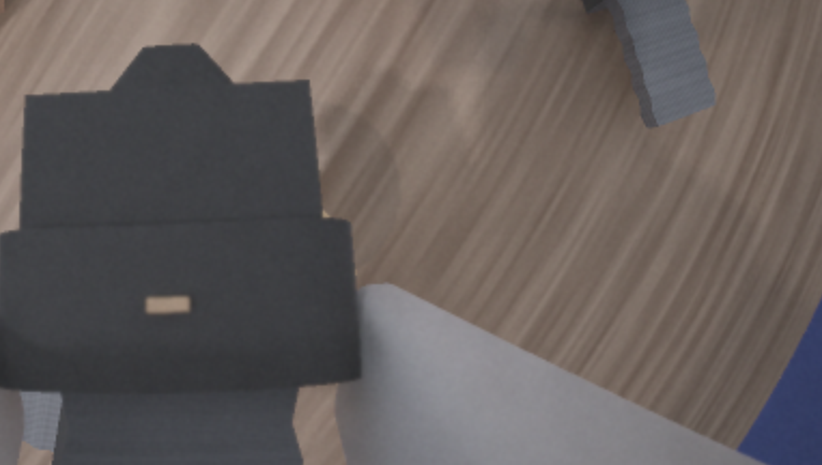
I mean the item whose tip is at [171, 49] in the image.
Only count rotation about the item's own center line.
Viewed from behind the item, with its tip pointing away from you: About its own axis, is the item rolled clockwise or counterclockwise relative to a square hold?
counterclockwise

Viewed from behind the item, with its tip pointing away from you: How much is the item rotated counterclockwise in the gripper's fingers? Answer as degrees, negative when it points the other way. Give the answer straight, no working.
4

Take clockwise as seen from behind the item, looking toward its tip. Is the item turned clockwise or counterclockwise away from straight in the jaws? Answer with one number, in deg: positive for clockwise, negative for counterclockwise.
-4
